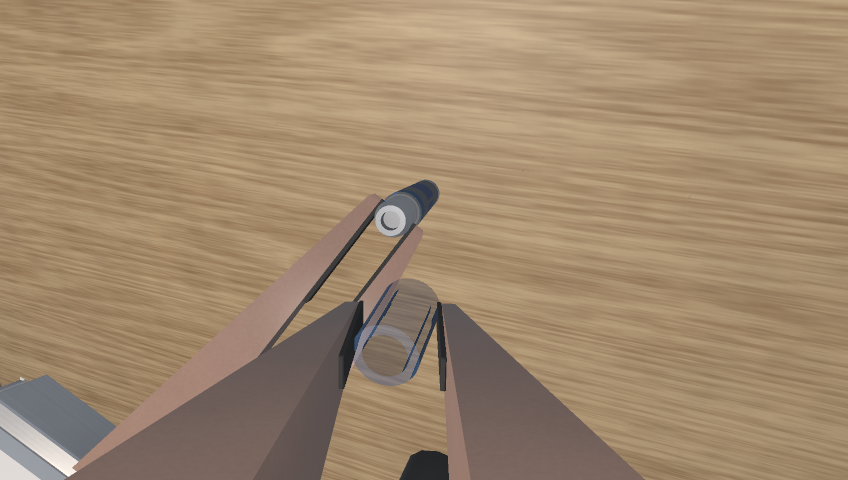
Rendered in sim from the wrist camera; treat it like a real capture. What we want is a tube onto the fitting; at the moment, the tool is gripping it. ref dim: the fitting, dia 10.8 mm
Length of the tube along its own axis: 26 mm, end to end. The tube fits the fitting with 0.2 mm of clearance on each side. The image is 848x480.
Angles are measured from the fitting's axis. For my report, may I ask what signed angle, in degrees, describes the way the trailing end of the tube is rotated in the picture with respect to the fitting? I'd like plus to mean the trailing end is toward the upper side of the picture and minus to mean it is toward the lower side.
-12°
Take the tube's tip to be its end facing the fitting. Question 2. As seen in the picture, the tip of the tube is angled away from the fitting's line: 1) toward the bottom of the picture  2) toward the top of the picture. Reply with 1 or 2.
2
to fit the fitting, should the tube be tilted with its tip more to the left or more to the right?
left
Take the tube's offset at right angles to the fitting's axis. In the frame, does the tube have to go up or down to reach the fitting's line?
It has to go up in the frame.
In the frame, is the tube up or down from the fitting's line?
It's down from the line in the frame.
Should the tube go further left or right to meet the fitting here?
left
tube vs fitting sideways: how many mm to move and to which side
5.8 mm, left
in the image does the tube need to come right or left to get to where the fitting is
left
